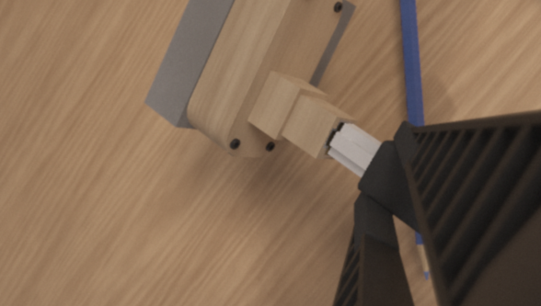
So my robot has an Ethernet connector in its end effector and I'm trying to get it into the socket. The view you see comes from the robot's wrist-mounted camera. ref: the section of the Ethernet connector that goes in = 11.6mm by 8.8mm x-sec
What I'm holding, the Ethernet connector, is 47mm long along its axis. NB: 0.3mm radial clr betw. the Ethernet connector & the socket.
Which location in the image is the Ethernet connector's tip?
[340, 138]
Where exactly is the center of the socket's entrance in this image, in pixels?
[337, 139]
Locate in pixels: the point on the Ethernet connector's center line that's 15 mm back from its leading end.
[376, 163]
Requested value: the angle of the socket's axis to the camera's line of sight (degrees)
62
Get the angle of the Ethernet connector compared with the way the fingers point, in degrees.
62
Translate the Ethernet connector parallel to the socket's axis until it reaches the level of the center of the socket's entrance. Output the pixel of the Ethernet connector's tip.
[338, 137]
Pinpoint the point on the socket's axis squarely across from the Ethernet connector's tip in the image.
[339, 140]
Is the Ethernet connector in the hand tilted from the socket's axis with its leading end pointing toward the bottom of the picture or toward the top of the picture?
up
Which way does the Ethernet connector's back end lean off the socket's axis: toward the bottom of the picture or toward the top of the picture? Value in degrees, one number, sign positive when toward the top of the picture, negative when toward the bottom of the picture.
-2
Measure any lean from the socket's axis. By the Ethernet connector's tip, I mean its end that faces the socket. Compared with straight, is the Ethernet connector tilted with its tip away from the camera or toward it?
It's tilted with its tip toward the camera.
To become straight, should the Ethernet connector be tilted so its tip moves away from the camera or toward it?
It should be tilted so its tip moves away from the camera.
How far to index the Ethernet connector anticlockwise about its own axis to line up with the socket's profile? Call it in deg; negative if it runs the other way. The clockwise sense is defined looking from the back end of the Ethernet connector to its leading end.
0
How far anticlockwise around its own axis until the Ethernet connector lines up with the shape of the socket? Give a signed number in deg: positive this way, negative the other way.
0
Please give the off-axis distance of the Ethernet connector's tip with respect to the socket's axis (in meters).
0.001
